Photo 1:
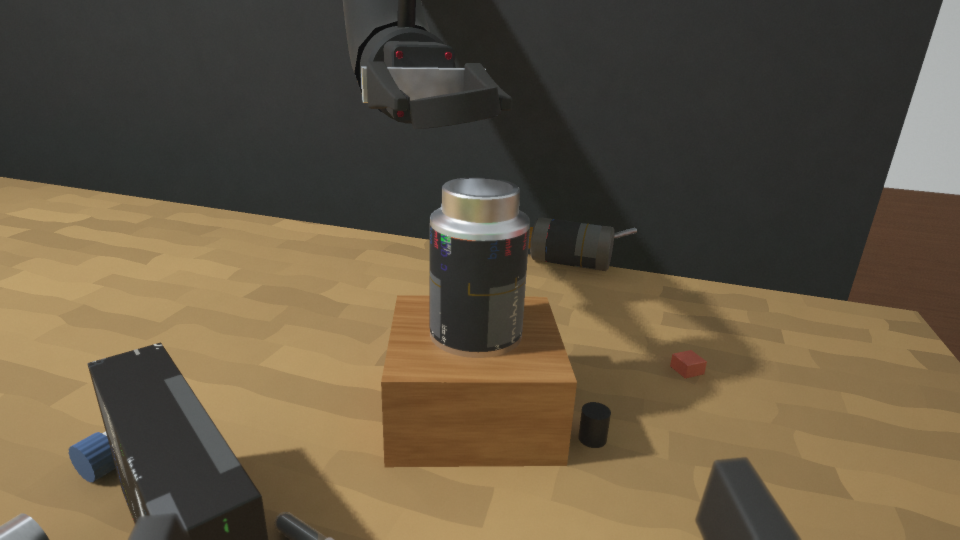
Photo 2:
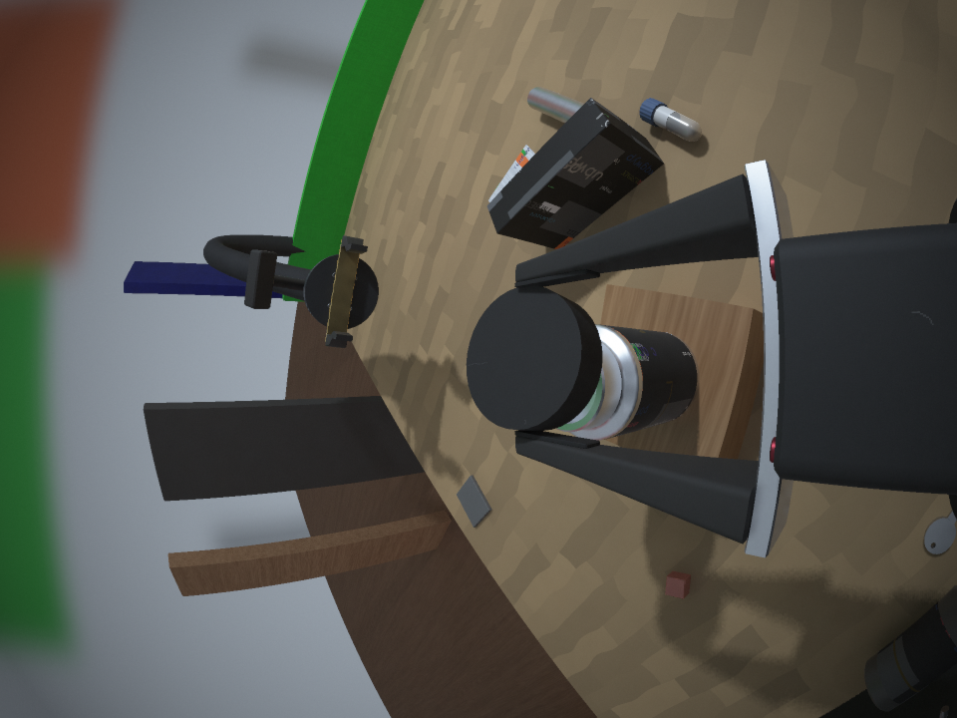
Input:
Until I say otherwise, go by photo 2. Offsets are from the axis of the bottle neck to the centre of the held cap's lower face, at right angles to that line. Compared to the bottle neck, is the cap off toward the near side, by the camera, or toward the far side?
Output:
Toward the near side, 18.1 mm.
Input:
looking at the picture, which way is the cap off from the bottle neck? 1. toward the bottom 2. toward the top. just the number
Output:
2
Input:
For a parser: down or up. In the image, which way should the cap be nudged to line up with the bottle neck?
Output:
down
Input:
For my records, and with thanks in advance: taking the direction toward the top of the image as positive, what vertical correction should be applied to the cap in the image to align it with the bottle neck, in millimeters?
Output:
-9.4 mm
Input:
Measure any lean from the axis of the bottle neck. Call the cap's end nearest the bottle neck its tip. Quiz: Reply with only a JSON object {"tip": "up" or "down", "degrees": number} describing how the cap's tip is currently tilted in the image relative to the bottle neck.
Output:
{"tip": "down", "degrees": 8.6}
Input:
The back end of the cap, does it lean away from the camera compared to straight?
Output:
No
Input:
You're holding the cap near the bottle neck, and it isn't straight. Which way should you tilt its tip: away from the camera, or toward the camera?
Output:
toward
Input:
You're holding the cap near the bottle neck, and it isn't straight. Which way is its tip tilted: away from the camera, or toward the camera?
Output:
away
